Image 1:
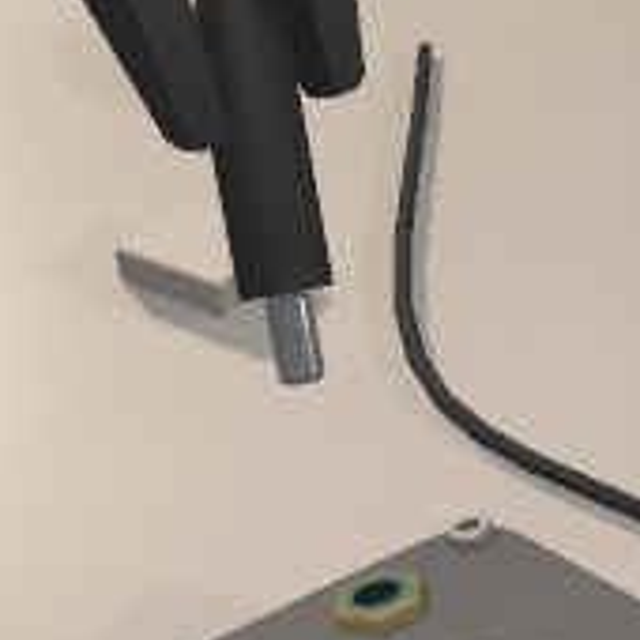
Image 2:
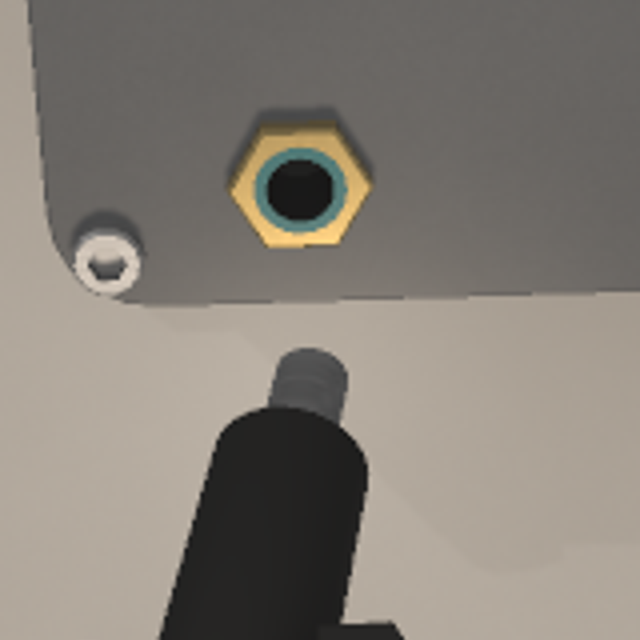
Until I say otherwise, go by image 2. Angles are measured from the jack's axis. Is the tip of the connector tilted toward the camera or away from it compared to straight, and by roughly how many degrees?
Toward the camera, 11°
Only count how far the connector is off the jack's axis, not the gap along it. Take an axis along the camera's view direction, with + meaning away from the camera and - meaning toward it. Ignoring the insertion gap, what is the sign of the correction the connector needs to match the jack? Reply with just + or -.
-
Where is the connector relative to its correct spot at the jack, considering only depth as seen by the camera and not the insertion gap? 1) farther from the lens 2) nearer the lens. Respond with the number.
1
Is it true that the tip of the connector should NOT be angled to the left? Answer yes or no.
no
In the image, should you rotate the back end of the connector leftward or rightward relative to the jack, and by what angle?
Rightward, 11°
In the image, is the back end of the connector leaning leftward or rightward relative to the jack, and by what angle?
Leftward, 11°
